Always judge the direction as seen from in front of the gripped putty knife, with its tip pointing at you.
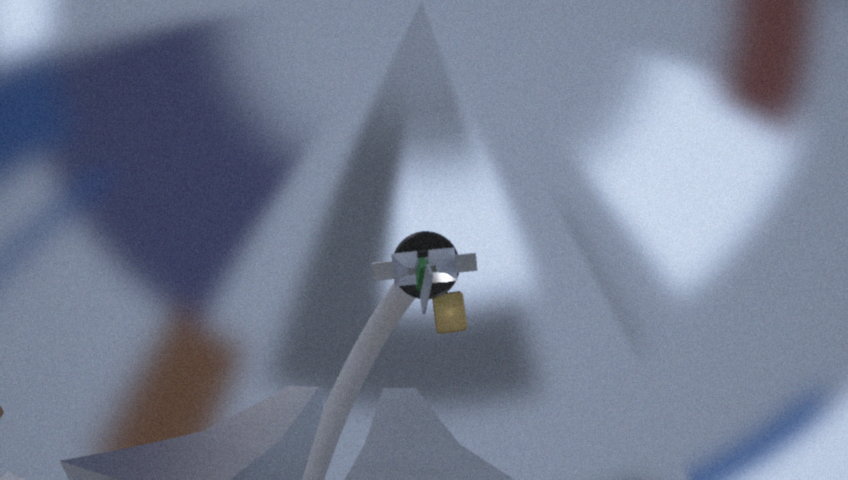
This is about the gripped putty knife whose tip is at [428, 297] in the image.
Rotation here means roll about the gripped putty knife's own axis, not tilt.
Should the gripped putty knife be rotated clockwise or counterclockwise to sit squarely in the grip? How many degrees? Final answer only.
counterclockwise, 17.2°

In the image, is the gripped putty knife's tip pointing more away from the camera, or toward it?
toward

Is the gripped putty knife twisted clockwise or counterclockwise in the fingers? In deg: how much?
clockwise, 17.2°
